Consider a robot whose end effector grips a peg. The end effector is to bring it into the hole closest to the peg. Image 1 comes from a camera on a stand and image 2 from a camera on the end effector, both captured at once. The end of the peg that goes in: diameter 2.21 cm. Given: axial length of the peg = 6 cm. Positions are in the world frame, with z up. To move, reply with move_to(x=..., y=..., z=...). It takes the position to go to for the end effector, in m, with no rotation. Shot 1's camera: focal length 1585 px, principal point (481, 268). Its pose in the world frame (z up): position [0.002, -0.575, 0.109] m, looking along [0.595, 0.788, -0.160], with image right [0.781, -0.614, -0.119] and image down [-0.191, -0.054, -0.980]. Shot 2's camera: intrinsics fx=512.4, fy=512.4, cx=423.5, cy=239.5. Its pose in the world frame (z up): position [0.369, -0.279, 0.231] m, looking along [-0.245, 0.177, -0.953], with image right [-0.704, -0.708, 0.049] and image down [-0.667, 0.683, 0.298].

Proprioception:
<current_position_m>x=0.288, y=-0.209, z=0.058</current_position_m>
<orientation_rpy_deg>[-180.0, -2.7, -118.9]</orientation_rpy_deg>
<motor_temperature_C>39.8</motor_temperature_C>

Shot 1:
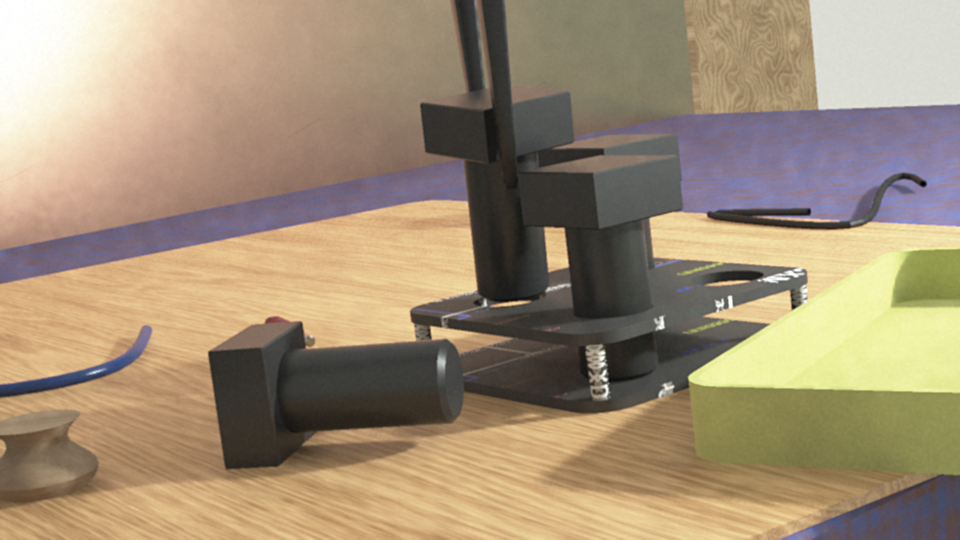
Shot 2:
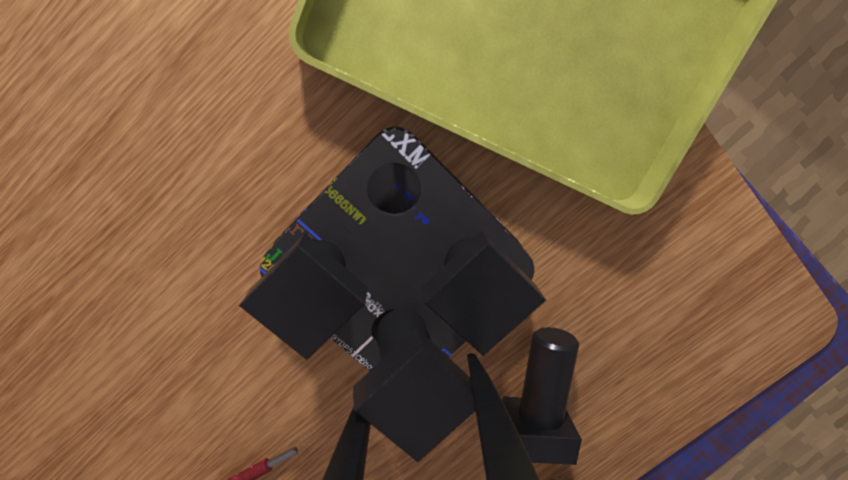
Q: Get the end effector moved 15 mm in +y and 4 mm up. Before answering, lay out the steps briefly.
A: Now at x=0.288, y=-0.209, z=0.058
Move by x=0.000, y=0.015, z=0.004
x: 0.288 + 0.000 = 0.288
y: -0.209 + 0.015 = -0.194
z: 0.058 + 0.004 = 0.062
Answer: move_to(x=0.288, y=-0.194, z=0.062)

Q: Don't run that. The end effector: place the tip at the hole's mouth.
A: move_to(x=0.288, y=-0.206, z=0.056)
